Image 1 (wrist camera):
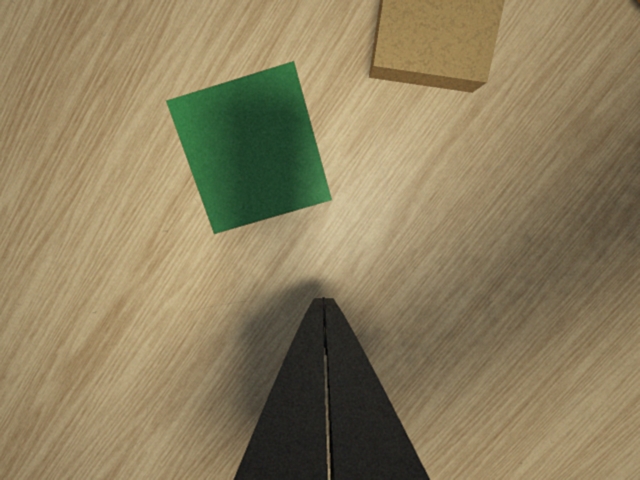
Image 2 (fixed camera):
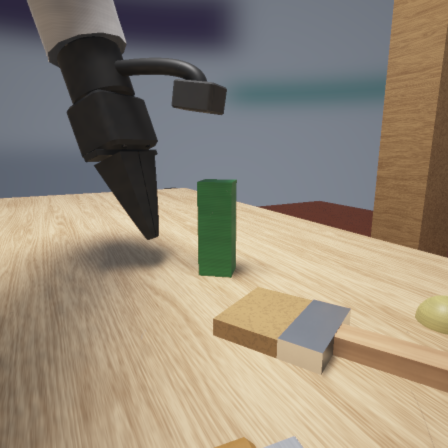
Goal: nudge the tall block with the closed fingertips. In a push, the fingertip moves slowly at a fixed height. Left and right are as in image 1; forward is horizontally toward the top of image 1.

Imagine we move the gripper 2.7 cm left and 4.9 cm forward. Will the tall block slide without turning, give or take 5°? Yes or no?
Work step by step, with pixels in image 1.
The push goes from (323, 302) to (269, 208).
In image 1, it goes mostly up.
The center of mass is at (281, 174). Projected to the push's height, it's at (285, 178).
The push's line passes left of the center of mass.
Pushing up, left of the center of mass, turns it clockwise.
Answer: No

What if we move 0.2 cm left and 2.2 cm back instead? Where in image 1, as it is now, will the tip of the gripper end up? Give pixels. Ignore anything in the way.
(319, 339)

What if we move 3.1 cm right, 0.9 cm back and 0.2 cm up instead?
(382, 320)
